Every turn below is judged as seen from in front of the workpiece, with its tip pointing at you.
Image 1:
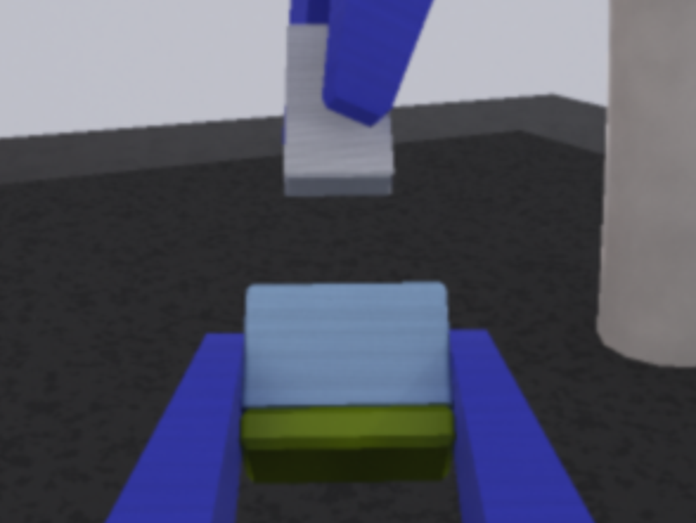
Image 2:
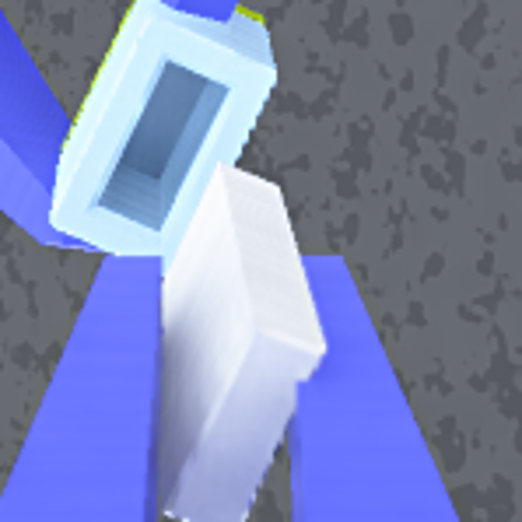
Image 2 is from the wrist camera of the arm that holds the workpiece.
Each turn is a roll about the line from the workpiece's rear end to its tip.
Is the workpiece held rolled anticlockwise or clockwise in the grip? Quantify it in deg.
Anticlockwise, 25°
